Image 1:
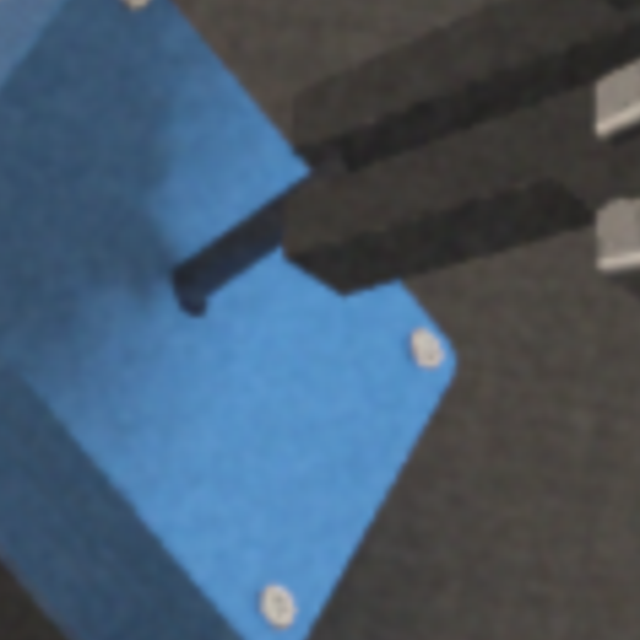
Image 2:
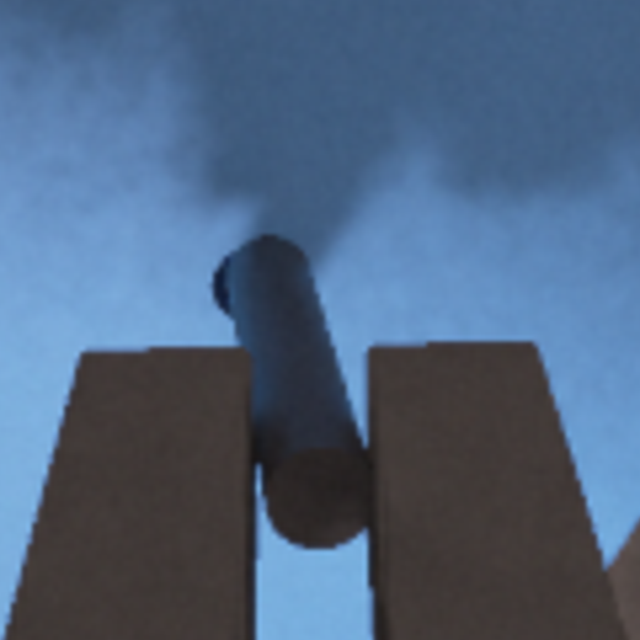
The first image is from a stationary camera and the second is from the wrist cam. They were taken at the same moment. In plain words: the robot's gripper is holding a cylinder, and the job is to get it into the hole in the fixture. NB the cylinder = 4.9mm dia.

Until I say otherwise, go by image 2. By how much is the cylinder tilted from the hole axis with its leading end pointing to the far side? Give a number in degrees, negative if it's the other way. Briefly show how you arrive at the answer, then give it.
If it were straight, the cylinder would be seen about 26° from end-on
It's seen about 19° from end-on
Its back end leans 26 - 19 = 7° to the near side, so its leading end points to the far side
So: 7
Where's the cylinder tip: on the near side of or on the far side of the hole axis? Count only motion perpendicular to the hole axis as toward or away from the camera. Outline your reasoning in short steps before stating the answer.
Image 2: leading end at (268, 275), hole at (258, 287)
Image 1: leading end at (188, 284), hole at (190, 294)
Let g be the gap along the axis, d the offset away from image 2's camera, and s the offset to the right in image 2
s ≈ 0.6 mm
In image 2 it looks -0.7 mm out along the axis: 0.44 g + 0.9 d - 0.01 s = -0.7
In image 1 it looks 0.2 mm out along the axis: 0.76 g + 0.48 d + 0.44 s = 0.2
Solving: g = 0.6 mm, d = -1.1 mm
So: near side
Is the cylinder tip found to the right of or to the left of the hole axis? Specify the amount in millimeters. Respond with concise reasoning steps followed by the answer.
Leading end at (268, 275), hole at (258, 287)
Gap along the axis ≈ 0.5 mm
Pushed straight in, it lands at (268, 271)
Its miss has a component of 10.0 px right
Scale that way ≈ 17.32 px/mm
Offset = 10.0 / 17.32 = 0.6 mm
So: right, 0.6 mm
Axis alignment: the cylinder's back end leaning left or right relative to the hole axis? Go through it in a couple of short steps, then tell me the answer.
Leading end at (268, 275)
20 mm back along its center line: (300, 410)
If it were straight, that would be at (268, 459)
The difference has a component of 31.5 px right
At about 21.05 px/mm, that's 31.5 / 21.05 = 1.5 mm
Its back end leans asin(1.5 / 20) = 4° that way, so its leading end points left
So: right
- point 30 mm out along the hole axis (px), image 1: (391, 205)
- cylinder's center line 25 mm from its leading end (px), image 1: (332, 183)
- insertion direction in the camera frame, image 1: [-0.67, 0.37, 0.64]
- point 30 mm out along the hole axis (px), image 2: (254, 592)
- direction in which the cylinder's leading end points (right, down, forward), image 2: [-0.07, -0.37, 0.93]
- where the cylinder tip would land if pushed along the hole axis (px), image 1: (184, 286)
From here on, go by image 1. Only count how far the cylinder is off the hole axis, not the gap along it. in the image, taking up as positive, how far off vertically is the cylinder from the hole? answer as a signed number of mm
+1.1 mm
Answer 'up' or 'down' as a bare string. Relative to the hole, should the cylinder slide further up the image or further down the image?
down
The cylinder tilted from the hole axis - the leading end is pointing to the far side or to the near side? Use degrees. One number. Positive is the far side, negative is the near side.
3
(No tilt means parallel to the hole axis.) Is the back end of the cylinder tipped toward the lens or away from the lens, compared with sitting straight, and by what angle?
Toward the lens, 3°
